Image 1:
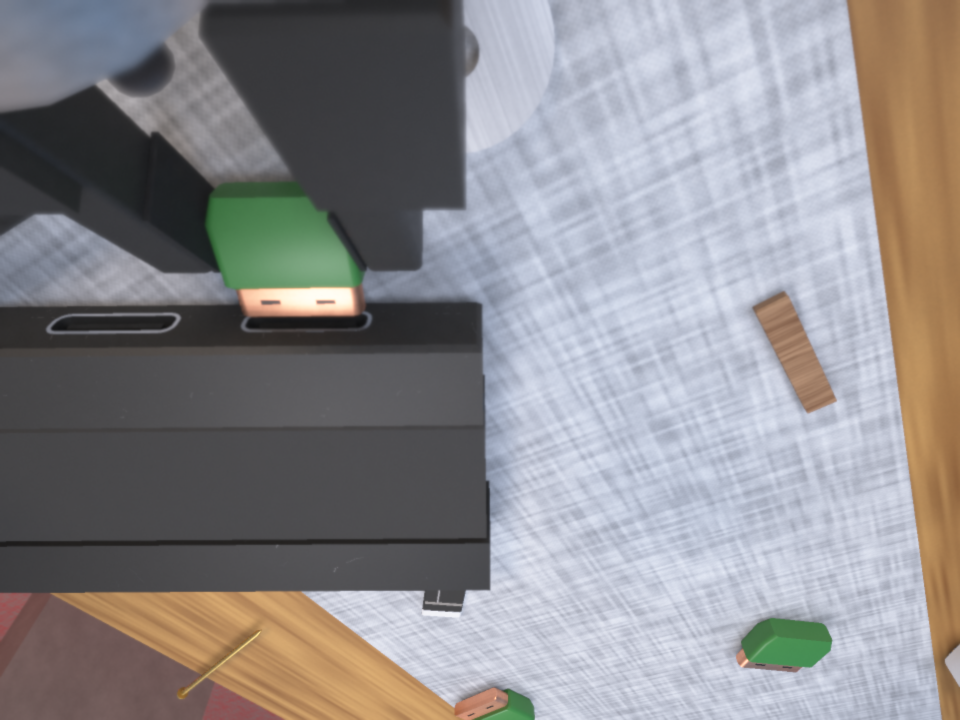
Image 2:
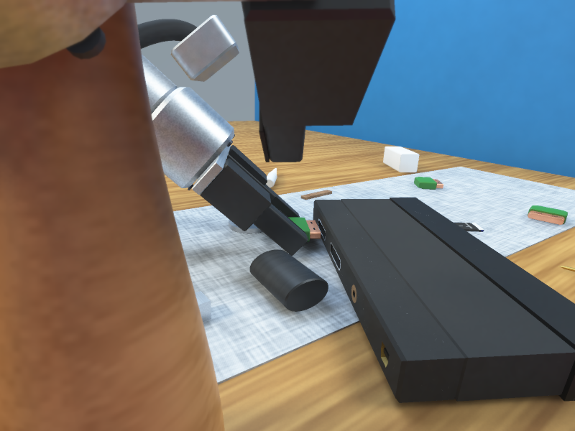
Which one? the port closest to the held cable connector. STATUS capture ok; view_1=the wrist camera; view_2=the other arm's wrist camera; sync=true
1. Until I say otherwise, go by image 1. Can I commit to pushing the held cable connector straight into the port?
Yes. It's lined up and straight, so guide it straight in.
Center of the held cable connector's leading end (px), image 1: [304, 309]
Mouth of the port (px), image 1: [307, 321]
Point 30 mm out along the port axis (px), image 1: [279, 203]
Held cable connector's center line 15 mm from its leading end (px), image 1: [291, 253]
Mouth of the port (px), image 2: [321, 229]
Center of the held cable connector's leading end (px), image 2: [317, 229]
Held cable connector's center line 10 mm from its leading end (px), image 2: [305, 229]
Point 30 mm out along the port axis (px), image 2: [284, 229]
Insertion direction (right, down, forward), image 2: [0.99, -0.01, 0.10]
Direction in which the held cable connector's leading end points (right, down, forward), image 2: [0.99, 0.01, 0.11]
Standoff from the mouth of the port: 3.4 mm
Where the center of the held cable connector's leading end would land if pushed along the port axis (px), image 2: [321, 229]
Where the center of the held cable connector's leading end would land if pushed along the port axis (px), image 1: [307, 321]
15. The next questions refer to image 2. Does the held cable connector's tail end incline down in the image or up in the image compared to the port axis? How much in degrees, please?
1° up
